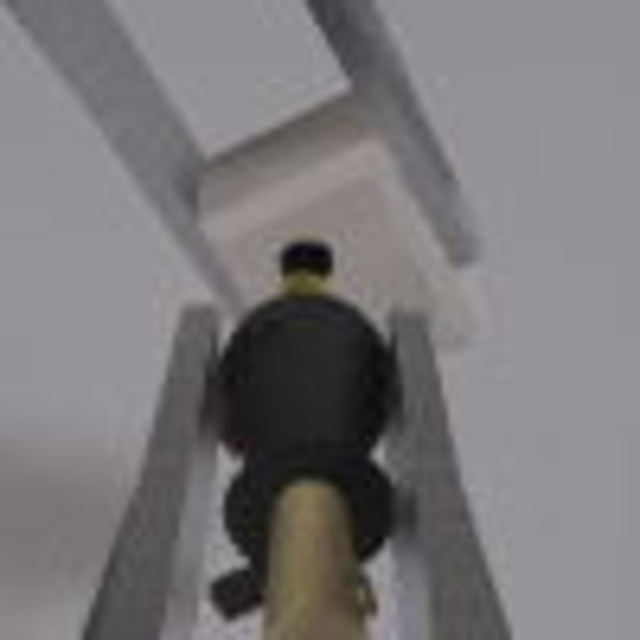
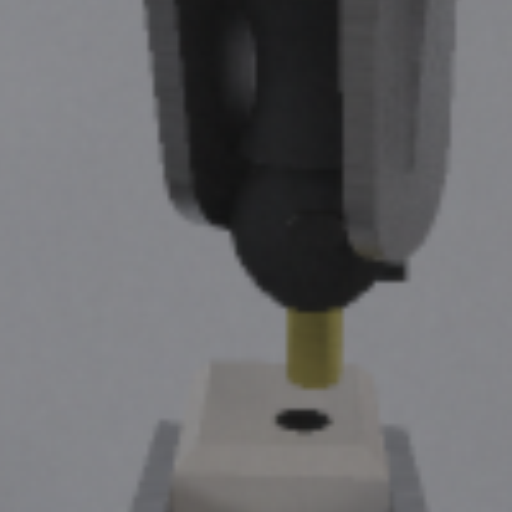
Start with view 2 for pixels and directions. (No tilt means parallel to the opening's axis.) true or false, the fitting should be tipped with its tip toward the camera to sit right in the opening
true

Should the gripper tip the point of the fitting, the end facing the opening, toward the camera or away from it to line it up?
Toward the camera

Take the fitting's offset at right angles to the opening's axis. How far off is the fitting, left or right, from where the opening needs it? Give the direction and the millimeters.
0.9 mm right

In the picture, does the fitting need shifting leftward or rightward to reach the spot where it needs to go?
It needs shifting leftward.
